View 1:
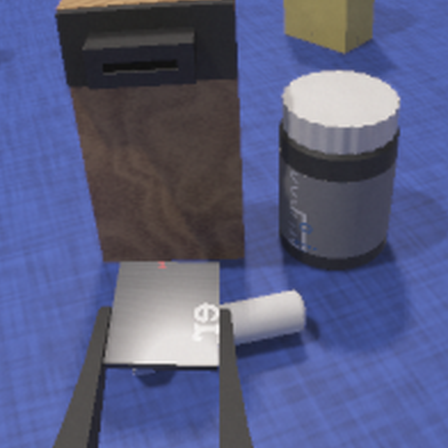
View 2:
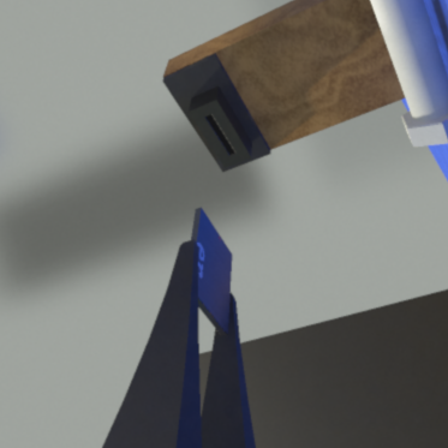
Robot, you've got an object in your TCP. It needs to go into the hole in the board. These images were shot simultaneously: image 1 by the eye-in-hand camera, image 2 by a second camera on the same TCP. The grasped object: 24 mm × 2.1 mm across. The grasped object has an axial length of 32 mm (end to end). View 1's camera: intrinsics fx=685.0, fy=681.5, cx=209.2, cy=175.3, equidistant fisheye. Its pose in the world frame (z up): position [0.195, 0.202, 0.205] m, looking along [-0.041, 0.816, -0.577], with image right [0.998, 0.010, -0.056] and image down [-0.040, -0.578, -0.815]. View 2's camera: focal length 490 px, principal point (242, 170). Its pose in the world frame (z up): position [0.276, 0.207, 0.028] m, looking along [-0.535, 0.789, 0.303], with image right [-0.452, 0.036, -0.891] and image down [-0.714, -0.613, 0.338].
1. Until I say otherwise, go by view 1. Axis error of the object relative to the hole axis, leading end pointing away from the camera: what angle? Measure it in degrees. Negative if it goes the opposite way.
0
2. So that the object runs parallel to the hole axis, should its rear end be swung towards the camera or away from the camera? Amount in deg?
0°
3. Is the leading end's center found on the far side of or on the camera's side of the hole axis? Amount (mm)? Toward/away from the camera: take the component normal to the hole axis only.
8.7 mm to the far side
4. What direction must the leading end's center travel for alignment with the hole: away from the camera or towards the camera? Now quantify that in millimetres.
8.7 mm towards
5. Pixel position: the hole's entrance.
(139, 66)
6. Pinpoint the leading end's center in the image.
(170, 264)
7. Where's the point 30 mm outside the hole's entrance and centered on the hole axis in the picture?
(129, 110)
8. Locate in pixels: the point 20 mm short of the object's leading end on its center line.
(164, 325)
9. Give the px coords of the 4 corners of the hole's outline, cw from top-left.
(102, 64), (176, 60), (177, 69), (103, 73)
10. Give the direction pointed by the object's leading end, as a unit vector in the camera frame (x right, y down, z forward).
[0.02, -0.58, 0.81]
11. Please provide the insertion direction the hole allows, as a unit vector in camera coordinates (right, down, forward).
[0.01, -0.58, 0.82]
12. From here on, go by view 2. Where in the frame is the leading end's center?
(214, 232)
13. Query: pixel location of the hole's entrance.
(220, 135)
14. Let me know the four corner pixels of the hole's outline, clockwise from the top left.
(205, 117), (211, 114), (235, 153), (229, 155)
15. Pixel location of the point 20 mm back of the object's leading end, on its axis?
(210, 279)
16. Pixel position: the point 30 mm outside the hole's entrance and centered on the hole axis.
(216, 173)
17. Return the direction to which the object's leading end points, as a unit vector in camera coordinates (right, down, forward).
[0.03, -0.62, 0.79]
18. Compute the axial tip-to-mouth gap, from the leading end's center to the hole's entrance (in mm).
85.1
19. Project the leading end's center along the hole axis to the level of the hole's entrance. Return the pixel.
(229, 103)
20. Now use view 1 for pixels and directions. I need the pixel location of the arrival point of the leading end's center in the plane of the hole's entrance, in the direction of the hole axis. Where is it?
(184, 96)
